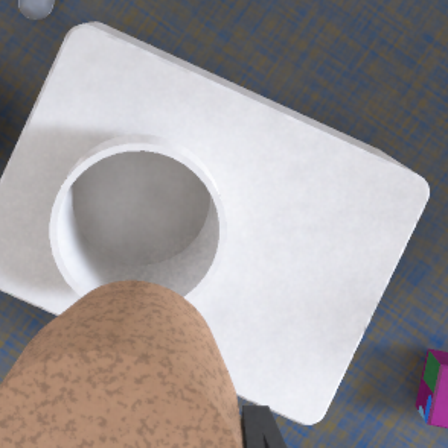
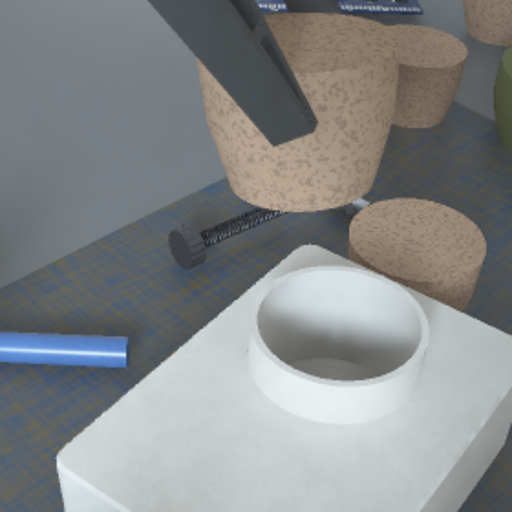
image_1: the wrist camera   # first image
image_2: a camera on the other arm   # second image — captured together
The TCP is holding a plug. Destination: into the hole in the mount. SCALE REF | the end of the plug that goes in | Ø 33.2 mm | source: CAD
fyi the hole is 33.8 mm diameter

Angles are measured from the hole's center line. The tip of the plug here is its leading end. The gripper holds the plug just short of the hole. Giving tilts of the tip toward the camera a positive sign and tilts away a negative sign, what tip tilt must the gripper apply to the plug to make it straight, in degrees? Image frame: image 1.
-7°
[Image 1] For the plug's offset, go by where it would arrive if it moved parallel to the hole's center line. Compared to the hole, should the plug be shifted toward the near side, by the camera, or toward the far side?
Toward the near side, 10 mm.
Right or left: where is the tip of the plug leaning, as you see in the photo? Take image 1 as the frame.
right
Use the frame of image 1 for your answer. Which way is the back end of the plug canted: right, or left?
It's canted left.
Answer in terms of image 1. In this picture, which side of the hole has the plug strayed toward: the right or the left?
It has strayed toward the right.
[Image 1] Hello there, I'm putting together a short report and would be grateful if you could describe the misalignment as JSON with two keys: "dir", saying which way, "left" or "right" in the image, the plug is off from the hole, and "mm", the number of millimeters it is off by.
{"dir": "right", "mm": 1}
